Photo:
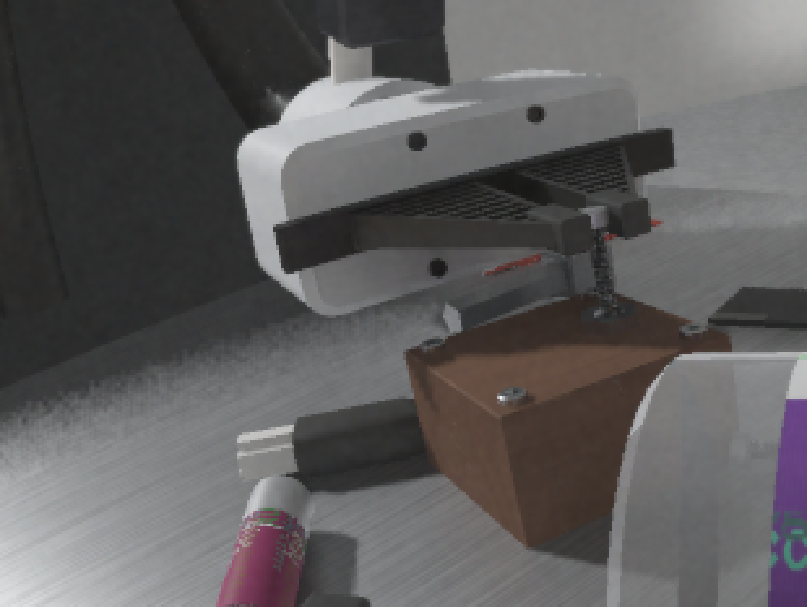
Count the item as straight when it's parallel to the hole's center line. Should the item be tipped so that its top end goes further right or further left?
right
